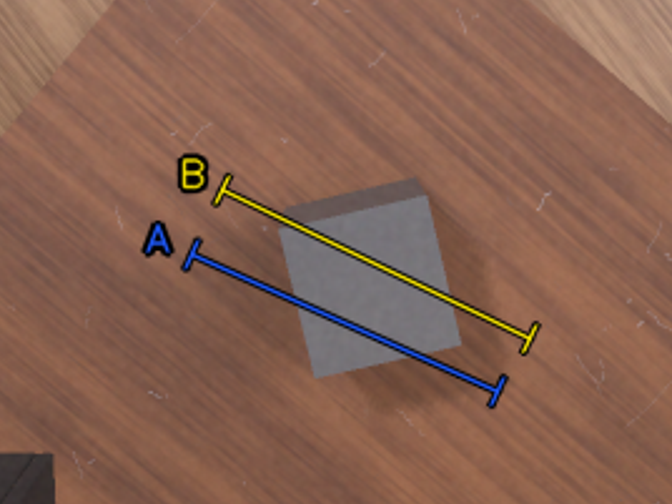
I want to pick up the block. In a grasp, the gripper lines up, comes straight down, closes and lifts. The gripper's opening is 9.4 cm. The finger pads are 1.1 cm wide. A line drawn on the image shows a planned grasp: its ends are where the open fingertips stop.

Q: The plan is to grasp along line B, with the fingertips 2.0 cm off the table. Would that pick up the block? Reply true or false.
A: true
